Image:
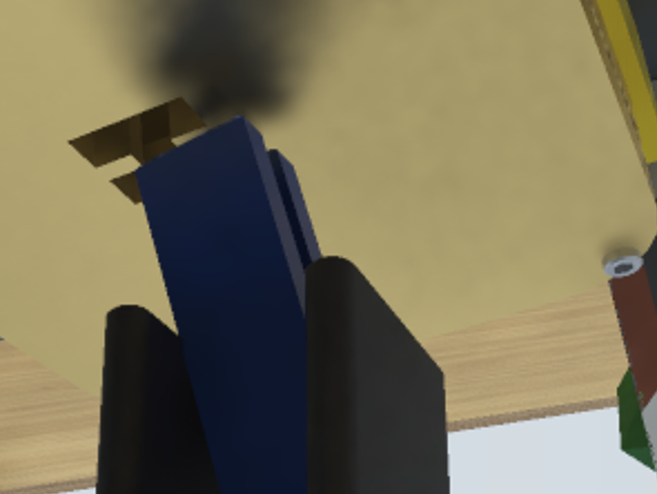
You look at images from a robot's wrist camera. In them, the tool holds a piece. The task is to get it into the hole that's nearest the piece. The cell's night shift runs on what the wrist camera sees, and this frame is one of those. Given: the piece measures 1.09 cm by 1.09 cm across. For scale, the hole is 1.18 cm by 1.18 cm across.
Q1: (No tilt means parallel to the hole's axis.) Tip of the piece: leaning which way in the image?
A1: Left
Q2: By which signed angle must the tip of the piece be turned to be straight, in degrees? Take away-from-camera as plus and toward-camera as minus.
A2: +4°
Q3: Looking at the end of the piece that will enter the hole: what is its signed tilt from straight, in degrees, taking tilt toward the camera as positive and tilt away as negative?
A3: 4°
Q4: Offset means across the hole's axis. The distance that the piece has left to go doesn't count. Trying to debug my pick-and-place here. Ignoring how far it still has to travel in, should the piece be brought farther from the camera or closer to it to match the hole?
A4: Farther
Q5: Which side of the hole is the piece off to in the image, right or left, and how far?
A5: Right, 5.1 mm
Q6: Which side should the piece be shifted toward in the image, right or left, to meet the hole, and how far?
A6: Left, 5.1 mm
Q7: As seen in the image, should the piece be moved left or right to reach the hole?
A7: Left
